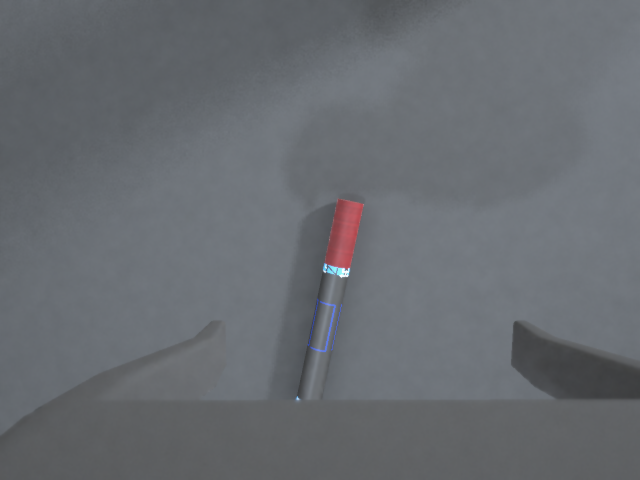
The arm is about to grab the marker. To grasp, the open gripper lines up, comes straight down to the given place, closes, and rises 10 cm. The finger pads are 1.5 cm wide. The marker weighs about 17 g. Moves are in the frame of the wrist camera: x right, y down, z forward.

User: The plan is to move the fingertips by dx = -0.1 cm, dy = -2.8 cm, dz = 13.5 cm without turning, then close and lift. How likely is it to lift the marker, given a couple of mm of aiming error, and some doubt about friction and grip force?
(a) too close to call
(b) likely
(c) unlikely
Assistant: c

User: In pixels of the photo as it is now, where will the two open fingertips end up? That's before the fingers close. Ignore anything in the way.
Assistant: (268, 247) and (418, 248)

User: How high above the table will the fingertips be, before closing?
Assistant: 1.9 cm
